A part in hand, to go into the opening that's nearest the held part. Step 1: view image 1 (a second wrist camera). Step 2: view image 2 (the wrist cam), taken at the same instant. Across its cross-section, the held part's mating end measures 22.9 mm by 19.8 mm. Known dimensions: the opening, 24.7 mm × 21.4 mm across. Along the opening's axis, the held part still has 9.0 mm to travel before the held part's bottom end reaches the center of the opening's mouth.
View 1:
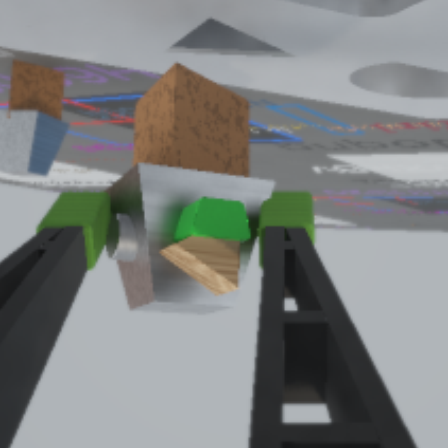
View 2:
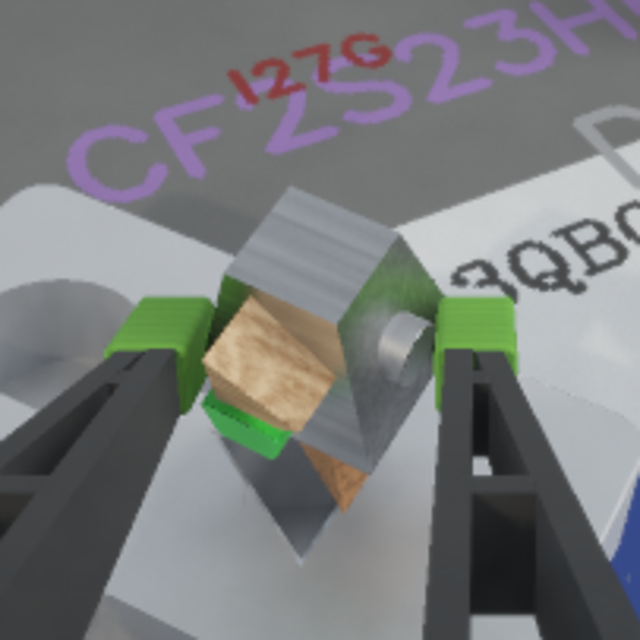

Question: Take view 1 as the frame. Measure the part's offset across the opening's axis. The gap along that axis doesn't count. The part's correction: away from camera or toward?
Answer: Toward the camera.

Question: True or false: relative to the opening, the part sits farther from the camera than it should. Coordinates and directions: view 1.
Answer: True

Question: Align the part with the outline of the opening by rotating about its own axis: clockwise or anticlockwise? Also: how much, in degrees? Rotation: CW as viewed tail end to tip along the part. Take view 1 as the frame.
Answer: anticlockwise, 2°

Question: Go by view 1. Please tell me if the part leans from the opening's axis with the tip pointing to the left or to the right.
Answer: left

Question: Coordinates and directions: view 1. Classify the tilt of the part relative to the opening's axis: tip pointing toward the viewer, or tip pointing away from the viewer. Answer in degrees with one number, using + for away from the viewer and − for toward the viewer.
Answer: 9

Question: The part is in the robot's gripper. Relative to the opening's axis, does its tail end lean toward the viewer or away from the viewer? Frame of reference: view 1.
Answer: toward
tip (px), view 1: (187, 88)
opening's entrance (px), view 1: (224, 43)
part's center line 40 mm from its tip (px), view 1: (181, 295)
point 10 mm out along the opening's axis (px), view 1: (220, 94)
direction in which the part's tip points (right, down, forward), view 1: [0.00, -0.97, 0.23]
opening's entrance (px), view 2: (301, 471)
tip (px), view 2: (346, 431)
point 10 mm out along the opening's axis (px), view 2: (299, 429)
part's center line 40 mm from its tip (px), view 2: (314, 264)
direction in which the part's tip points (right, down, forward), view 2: [0.02, 0.54, 0.84]
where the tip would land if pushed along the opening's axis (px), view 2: (347, 468)
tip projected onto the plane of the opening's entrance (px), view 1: (190, 42)

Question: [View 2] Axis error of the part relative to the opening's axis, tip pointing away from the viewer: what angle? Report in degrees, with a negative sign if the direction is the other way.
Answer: 8

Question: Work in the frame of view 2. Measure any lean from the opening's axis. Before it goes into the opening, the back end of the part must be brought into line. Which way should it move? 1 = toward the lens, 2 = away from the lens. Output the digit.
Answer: 2
